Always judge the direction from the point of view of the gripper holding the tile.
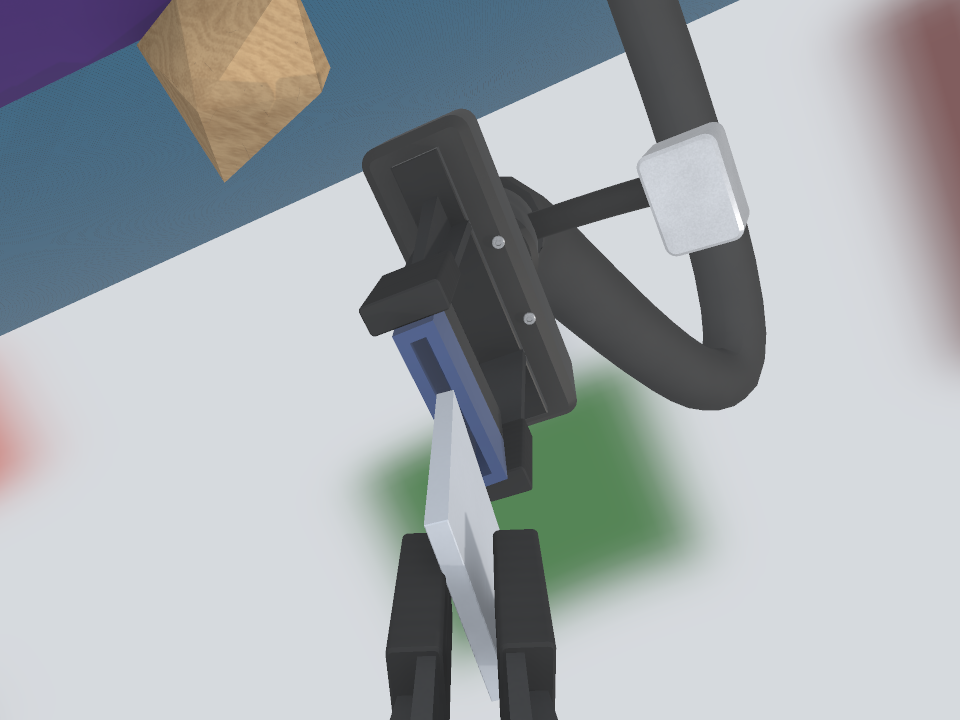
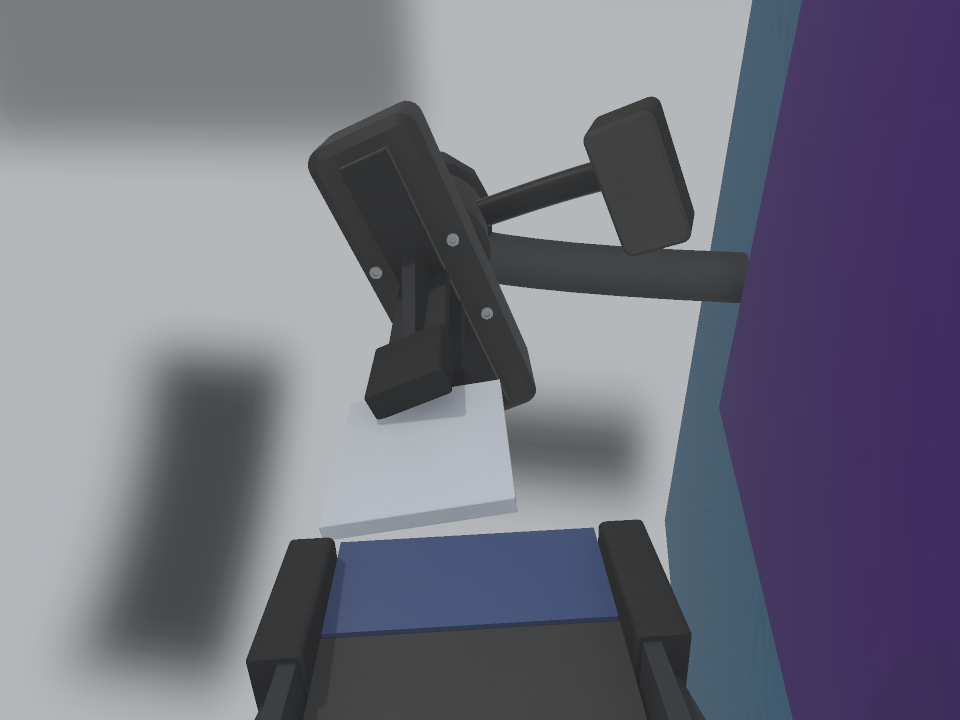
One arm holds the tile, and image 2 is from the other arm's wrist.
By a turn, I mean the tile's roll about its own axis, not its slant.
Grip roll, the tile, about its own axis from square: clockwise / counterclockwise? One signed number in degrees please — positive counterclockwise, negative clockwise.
14

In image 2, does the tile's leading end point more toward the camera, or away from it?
Toward
